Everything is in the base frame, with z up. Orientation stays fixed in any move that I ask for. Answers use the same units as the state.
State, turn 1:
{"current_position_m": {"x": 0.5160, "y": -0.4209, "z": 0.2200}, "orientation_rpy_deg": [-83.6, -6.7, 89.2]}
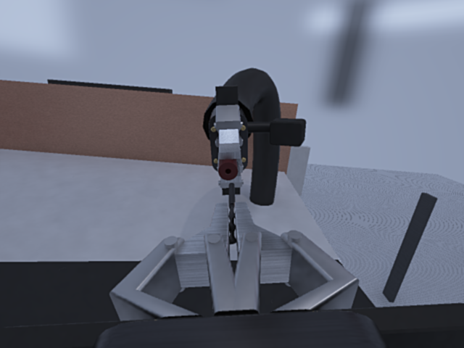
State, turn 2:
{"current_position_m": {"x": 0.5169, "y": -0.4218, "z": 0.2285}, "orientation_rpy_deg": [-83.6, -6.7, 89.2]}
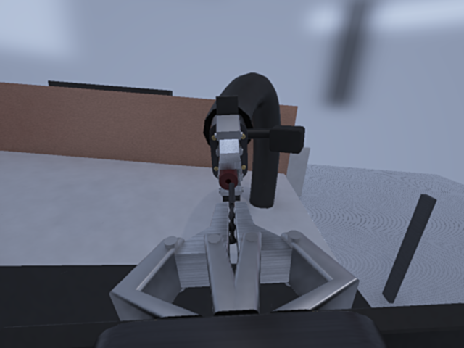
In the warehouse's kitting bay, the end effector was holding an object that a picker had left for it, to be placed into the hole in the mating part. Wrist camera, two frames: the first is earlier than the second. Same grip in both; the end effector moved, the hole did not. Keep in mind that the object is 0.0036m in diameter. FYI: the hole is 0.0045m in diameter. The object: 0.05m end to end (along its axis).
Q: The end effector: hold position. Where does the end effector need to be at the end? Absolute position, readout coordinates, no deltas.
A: {"x": 0.5169, "y": -0.4218, "z": 0.2285}
